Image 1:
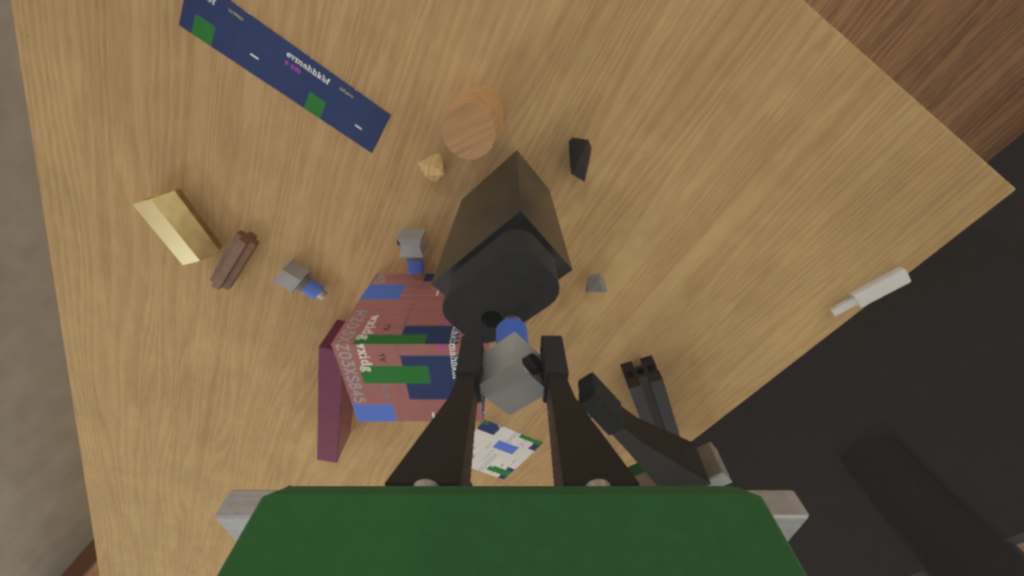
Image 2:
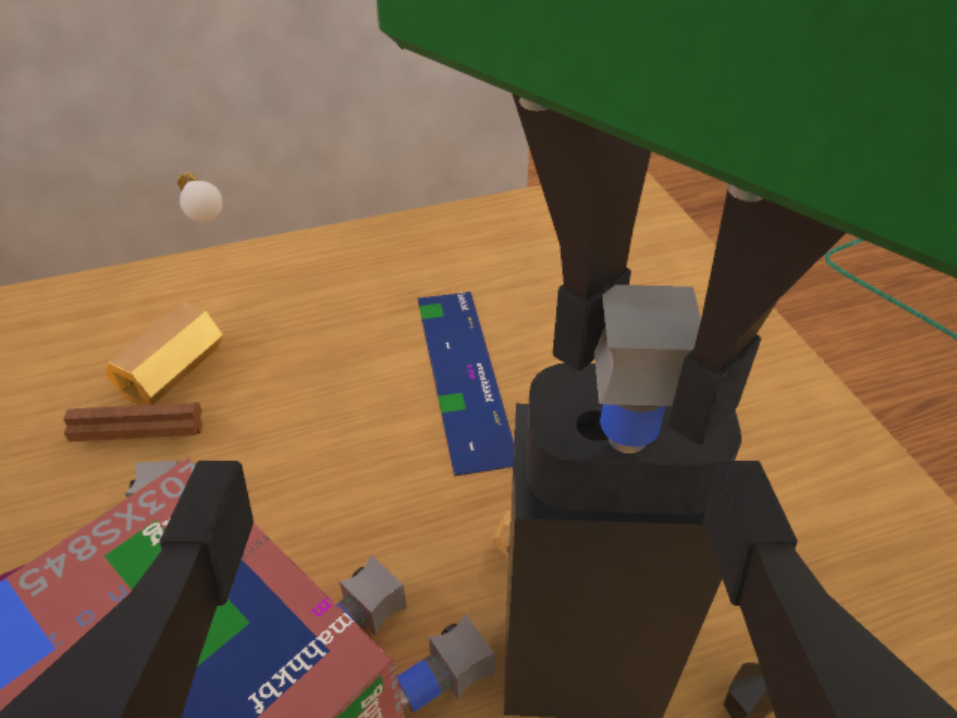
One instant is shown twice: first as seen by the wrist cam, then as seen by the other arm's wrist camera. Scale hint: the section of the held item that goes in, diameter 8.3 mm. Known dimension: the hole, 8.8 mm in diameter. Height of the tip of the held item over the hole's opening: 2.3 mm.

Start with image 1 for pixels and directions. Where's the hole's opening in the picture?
[491, 319]
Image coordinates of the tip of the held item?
[512, 323]
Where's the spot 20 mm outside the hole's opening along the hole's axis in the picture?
[489, 352]
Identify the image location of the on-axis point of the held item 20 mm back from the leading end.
[512, 357]
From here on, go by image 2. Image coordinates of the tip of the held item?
[626, 439]
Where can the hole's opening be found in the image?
[595, 425]
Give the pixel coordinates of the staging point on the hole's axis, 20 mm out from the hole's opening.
[606, 361]
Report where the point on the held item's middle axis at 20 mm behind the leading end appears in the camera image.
[640, 373]
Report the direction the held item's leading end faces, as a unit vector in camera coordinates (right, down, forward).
[0.00, 0.71, 0.70]
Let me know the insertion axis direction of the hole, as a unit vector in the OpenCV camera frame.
[0.00, 0.71, 0.70]
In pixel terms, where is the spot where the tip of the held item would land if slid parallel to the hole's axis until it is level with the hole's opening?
[625, 445]
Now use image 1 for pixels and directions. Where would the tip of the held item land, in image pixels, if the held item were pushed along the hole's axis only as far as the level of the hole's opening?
[512, 319]
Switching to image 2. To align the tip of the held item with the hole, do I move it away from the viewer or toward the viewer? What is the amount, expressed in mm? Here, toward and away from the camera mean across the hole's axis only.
4 mm away
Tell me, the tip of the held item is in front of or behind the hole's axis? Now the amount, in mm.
4 mm in front
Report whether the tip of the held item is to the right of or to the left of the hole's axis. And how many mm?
7 mm right
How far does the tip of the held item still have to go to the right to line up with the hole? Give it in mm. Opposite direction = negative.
-7
